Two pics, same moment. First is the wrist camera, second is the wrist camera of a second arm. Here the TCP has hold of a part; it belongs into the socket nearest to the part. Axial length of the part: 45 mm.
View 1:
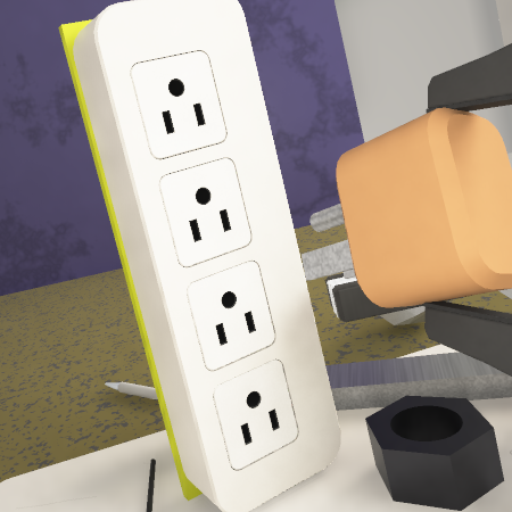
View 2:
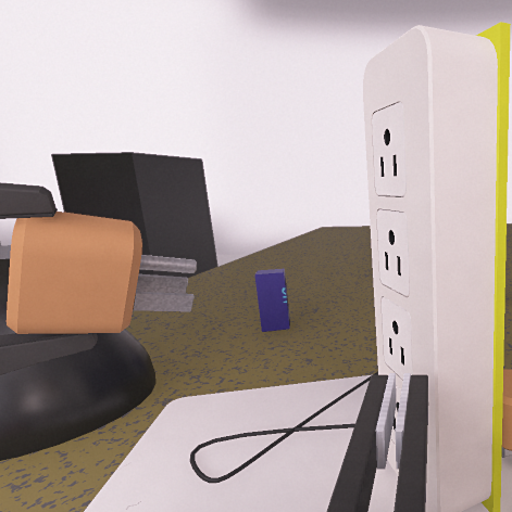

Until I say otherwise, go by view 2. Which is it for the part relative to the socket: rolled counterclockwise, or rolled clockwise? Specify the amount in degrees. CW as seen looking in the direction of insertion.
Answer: clockwise, 16°

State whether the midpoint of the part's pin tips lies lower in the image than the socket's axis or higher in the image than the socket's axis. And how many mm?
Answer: lower, 2.9 mm

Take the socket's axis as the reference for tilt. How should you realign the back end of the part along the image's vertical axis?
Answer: Tilt it down

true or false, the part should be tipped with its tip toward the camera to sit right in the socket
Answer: true

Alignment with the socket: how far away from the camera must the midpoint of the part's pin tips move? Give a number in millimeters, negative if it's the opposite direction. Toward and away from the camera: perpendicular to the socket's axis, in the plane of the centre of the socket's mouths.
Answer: -10.3
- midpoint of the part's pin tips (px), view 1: (320, 246)
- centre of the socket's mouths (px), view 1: (207, 211)
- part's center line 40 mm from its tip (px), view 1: (468, 199)
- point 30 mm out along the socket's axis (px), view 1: (252, 213)
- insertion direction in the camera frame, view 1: [-0.40, -0.01, 0.92]
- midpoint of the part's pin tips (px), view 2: (192, 281)
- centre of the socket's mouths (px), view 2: (392, 251)
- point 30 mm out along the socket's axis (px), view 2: (320, 259)
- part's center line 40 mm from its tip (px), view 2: (35, 271)
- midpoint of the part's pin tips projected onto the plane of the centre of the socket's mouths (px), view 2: (383, 259)
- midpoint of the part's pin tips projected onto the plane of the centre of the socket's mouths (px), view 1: (187, 232)

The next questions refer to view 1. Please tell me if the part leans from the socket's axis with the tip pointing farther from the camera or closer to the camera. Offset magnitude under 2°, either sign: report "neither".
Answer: closer

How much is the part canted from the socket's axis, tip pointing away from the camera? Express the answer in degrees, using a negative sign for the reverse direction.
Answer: -6
